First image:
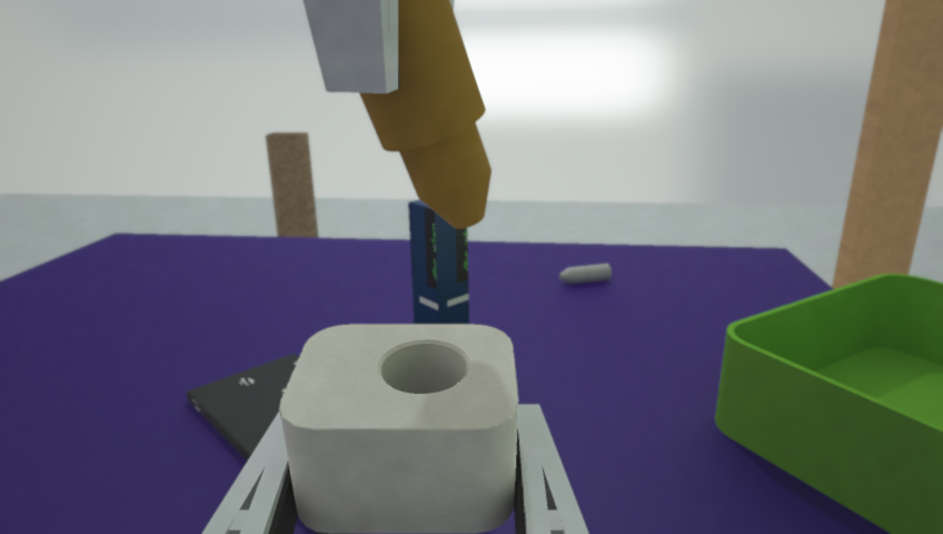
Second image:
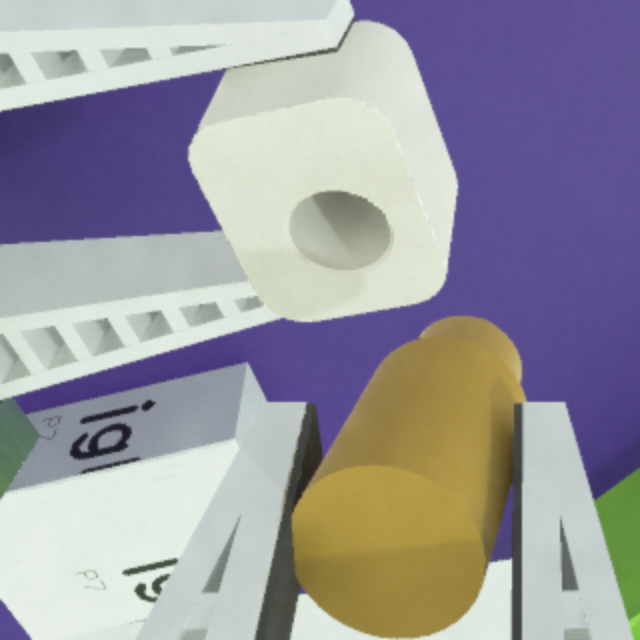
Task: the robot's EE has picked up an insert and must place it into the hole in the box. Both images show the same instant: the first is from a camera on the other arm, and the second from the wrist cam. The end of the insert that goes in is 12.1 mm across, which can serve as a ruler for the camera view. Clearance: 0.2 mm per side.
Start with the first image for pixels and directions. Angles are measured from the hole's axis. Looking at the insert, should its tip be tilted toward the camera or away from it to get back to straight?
toward
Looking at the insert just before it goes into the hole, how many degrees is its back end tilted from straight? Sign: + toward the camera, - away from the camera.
+2°
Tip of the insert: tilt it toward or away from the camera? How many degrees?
Toward, 2°
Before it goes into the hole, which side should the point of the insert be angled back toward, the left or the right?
It should be angled back toward the left.
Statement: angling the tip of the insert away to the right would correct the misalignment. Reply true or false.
false
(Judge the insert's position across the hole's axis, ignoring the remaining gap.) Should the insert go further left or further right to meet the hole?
left
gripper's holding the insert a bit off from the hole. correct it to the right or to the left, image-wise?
to the left
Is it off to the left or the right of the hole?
right
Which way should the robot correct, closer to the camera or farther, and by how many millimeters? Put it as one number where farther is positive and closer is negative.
-16.5 mm
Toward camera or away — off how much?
16.5 mm away from the camera.
